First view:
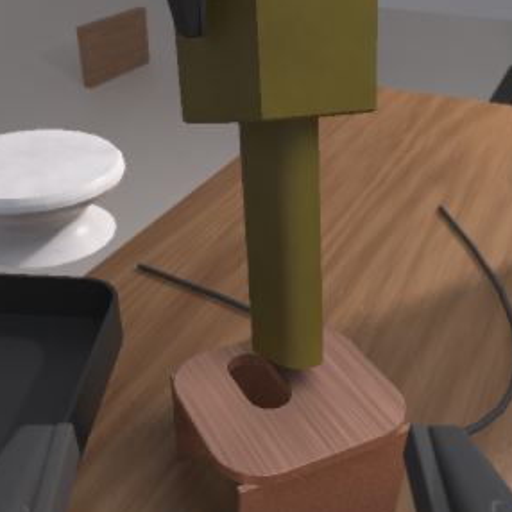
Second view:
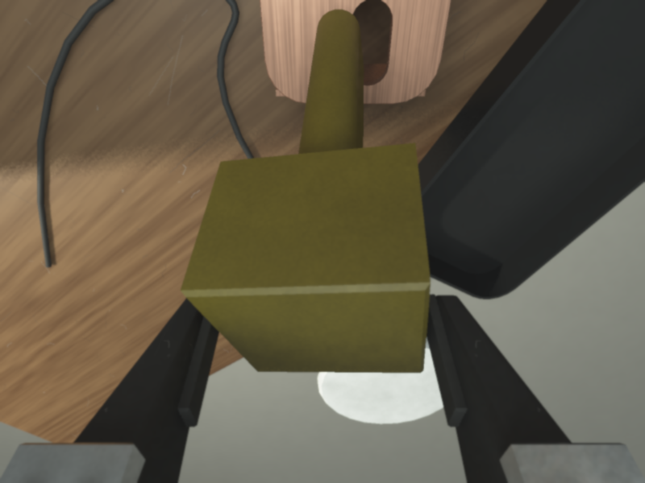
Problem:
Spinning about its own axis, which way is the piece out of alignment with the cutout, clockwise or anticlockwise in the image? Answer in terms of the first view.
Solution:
It's out anticlockwise.
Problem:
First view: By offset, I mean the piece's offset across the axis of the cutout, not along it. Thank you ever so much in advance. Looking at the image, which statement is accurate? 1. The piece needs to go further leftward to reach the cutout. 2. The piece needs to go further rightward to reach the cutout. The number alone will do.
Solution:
1
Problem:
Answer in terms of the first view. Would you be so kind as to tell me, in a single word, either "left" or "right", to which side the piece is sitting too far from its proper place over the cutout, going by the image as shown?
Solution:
right
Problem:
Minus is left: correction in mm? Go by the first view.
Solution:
-10.7 mm
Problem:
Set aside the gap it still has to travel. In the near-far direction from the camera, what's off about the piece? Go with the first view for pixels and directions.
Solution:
It's too far from the camera.
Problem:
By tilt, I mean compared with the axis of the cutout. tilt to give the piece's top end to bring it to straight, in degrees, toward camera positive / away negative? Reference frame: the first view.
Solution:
+17°
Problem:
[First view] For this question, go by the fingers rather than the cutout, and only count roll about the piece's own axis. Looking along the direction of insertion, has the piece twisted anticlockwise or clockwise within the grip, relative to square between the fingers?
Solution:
anticlockwise
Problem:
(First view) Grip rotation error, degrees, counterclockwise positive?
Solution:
+10°
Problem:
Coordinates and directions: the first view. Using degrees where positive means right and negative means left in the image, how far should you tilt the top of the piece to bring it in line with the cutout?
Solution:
5°
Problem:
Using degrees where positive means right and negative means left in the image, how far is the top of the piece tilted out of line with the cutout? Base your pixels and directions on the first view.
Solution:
-5°
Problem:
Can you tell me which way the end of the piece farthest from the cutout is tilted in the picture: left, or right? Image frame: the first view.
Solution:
Left
